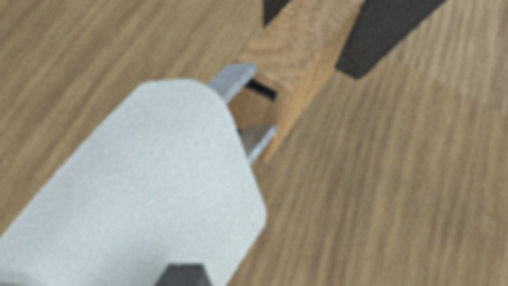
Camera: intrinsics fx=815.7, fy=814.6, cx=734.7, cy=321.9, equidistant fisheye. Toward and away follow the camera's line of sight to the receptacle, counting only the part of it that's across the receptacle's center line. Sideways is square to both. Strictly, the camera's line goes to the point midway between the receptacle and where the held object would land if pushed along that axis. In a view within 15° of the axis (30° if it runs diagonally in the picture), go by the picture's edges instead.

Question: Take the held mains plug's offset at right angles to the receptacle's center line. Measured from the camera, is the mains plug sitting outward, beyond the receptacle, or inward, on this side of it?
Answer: Inward
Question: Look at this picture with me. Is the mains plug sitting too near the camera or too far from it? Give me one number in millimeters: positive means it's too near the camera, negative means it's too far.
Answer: +5 mm
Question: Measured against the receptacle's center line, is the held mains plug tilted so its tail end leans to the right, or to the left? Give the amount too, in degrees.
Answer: 2.0 degrees left
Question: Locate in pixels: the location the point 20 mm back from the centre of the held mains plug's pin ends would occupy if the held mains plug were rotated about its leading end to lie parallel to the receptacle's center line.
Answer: (199, 165)
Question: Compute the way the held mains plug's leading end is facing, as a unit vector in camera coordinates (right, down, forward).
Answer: [0.06, -0.72, 0.69]
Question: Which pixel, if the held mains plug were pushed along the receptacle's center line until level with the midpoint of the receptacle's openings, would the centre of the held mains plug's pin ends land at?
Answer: (256, 93)
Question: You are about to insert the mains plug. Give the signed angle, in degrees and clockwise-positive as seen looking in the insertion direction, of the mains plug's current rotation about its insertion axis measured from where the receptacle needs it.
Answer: -34.8°
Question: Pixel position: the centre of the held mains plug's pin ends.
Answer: (253, 97)
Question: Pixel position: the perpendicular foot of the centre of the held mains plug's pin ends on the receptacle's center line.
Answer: (247, 117)
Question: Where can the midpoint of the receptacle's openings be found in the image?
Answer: (250, 113)
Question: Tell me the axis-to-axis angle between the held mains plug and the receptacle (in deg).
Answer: 2.3
